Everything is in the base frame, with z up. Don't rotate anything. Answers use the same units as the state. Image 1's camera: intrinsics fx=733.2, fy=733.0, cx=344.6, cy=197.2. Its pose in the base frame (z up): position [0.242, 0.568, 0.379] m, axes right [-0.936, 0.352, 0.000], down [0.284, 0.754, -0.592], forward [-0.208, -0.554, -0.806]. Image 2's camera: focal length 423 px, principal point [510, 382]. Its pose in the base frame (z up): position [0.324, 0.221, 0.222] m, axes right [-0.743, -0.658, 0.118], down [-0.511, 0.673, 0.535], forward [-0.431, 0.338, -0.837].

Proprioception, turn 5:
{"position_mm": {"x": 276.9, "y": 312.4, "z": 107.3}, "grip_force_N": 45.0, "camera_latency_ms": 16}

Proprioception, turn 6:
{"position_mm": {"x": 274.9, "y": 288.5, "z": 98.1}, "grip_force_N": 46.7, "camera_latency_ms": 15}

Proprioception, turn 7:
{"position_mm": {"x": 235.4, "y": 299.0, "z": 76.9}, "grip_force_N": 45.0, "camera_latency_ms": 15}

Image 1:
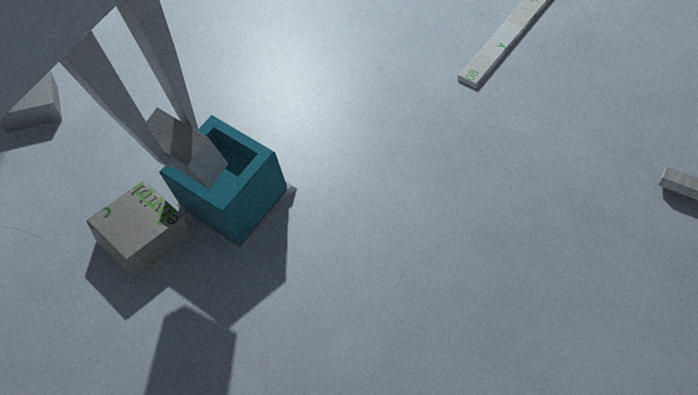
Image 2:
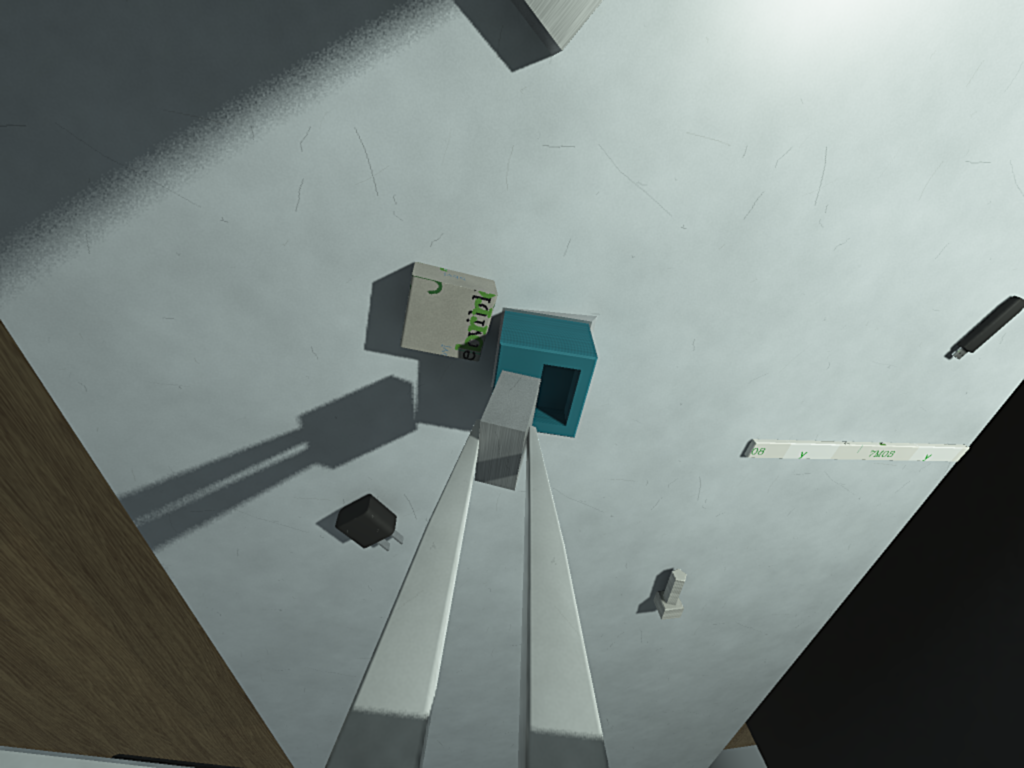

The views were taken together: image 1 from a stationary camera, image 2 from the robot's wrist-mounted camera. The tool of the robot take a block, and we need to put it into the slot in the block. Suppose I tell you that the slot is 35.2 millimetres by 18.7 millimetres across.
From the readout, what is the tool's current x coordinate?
235.4 mm
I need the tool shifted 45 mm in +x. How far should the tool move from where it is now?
{"x": 45.0, "y": 0.0, "z": 0.0}
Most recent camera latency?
15 ms
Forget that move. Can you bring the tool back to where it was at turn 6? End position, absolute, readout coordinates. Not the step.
{"x": 274.9, "y": 288.5, "z": 98.1}
